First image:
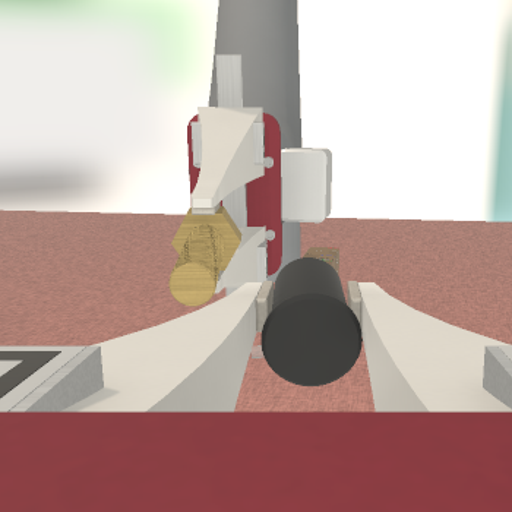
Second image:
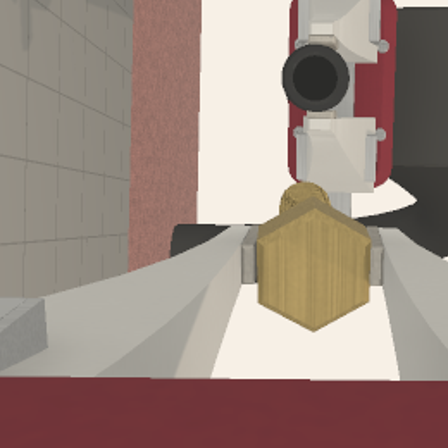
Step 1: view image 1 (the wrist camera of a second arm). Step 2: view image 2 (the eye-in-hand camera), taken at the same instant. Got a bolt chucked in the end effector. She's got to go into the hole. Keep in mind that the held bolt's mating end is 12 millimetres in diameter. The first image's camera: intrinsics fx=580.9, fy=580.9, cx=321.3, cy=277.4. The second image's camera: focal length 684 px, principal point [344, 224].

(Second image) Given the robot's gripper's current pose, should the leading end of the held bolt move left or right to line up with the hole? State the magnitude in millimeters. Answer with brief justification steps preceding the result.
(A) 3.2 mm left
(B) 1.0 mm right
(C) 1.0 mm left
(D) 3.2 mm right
Tip at [304, 205], hole at [316, 78]
Gap along the axis ≈ 11.5 mm
Pushed straight in, it lands at [304, 197]
Its miss has a component of 13.2 px left
Scale that way ≈ 4.1 px/mm
Offset = 13.2 / 4.1 = 3.2 mm
Answer: D

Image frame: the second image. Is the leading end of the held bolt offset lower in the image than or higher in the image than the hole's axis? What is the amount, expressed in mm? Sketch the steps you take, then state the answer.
Tip at [304, 205], hole at [316, 78]
Gap along the axis ≈ 11.5 mm
Pushed straight in, it lands at [304, 197]
Its miss has a component of 118.6 px toward the bottom of the picture
Scale that way ≈ 4.11 px/mm
Offset = 118.6 / 4.11 = 28.9 mm
Answer: lower, 28.9 mm

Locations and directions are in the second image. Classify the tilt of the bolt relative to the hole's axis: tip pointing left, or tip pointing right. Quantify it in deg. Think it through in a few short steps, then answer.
Tip at [304, 205]
30 mm back along its center line: [309, 242]
If it were straight, that would be at [304, 234]
The difference has a component of 5.5 px right
At about 5.28 px/mm, that's 5.5 / 5.28 = 1.0 mm
Its rear end leans asin(1.0 / 30) = 2° that way, so its tip points left
Answer: left, 2°

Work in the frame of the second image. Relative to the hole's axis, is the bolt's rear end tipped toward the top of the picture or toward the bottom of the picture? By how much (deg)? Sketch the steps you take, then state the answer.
Tip at [304, 205]
30 mm back along its center line: [309, 242]
If it were straight, that would be at [304, 234]
The difference has a component of 7.4 px toward the bottom of the picture
At about 5.14 px/mm, that's 7.4 / 5.14 = 1.4 mm
Its rear end leans asin(1.4 / 30) = 3° that way, so its tip points toward the top of the picture
Answer: down, 3°
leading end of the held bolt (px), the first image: [192, 285]
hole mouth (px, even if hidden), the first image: [308, 289]
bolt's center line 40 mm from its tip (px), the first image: [206, 241]
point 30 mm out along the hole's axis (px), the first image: [305, 255]
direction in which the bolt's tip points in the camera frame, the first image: [0.09, 0.34, -0.94]
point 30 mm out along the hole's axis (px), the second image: [319, 78]
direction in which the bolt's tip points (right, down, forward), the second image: [-0.09, -0.25, 0.96]
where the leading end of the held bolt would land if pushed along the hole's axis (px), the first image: [184, 301]

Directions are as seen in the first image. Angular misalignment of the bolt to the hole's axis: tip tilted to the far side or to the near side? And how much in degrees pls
far side, 1°

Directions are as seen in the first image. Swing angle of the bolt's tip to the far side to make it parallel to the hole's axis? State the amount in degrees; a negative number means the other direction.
-1
